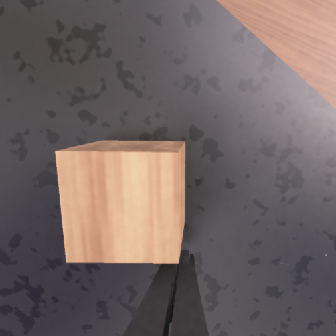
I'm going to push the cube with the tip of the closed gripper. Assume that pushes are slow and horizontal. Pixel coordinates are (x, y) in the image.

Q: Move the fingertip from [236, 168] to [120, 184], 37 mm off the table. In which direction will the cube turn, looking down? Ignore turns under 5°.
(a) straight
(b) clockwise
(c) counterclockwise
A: c

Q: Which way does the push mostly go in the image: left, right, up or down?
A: left
